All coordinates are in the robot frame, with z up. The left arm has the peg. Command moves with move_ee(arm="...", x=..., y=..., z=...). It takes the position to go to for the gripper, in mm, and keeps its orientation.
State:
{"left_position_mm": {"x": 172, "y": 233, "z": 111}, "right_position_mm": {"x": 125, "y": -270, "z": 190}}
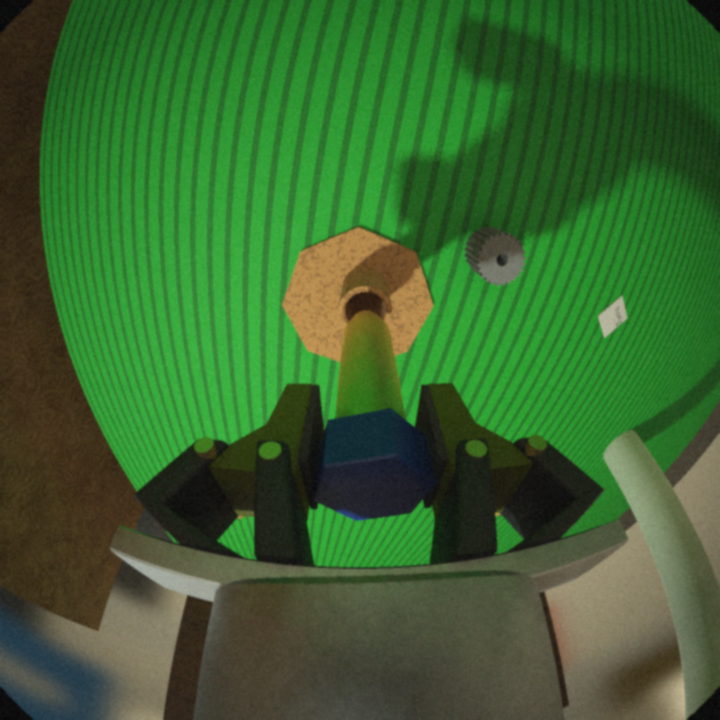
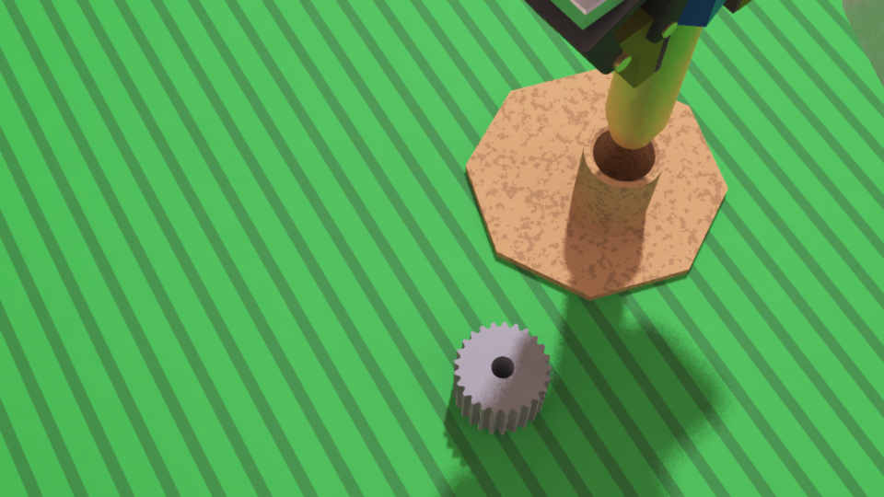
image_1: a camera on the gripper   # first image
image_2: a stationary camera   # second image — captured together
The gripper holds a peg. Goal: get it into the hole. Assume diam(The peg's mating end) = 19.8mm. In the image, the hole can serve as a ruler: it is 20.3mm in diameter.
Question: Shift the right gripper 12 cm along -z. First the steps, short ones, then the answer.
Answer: Now at {"x": 125, "y": -270, "z": 190}
Move by {"x": 0, "y": 0, "z": -120}
x: 125 + 0 = 125
y: -270 + 0 = -270
z: 190 - 120 = 70
Answer: move_ee(arm="right", x=125, y=-270, z=70)
